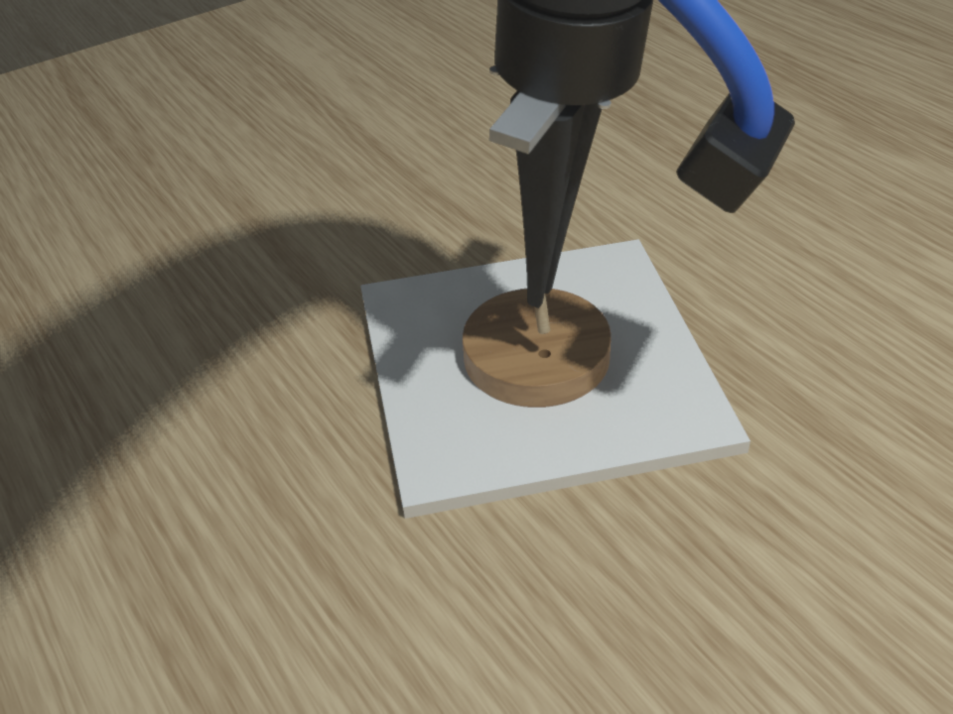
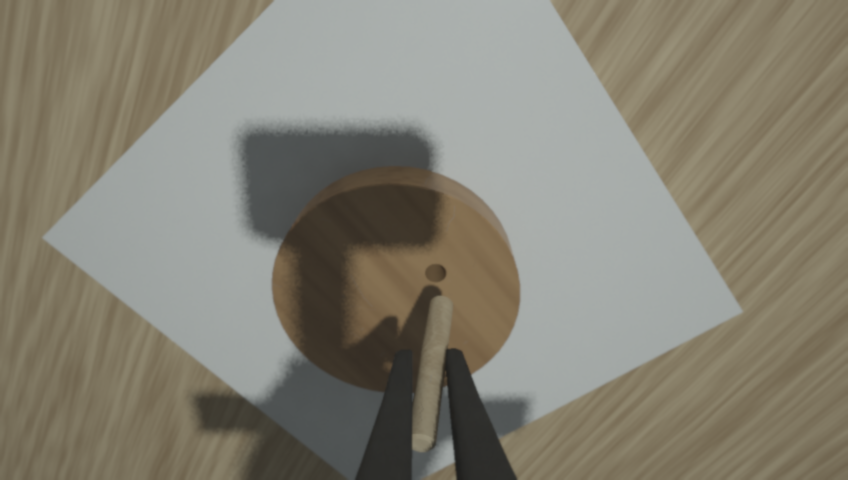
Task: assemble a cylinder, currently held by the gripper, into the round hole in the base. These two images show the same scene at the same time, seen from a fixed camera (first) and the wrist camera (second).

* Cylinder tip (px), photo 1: (544, 331)
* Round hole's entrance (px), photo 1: (544, 353)
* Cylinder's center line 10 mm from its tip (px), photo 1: (541, 313)
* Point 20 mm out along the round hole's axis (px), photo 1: (544, 323)
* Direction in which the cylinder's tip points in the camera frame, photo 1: [0.16, 0.83, 0.53]
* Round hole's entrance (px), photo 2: (435, 273)
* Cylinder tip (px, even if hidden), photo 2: (441, 302)
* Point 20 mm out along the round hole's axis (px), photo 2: (435, 313)
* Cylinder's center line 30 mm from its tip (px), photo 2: (426, 402)
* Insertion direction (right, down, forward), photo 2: [0.02, -0.45, 0.89]
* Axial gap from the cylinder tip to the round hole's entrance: 16.0 mm
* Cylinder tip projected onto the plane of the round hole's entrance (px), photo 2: (441, 271)
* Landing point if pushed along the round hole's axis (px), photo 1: (544, 356)
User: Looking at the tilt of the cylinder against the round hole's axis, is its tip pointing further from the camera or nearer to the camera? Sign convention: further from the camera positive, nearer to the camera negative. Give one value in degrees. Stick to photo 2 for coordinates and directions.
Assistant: -11
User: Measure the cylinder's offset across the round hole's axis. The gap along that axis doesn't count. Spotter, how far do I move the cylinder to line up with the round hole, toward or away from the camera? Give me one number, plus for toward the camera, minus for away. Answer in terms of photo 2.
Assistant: -0.6 mm
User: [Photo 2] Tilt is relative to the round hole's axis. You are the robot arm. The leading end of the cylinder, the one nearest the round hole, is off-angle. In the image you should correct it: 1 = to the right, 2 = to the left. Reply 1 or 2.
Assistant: 2
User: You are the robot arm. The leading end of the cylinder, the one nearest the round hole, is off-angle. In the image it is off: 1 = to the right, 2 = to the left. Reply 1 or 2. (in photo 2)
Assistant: 1
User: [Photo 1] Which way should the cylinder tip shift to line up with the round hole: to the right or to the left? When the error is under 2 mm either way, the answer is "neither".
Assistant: neither
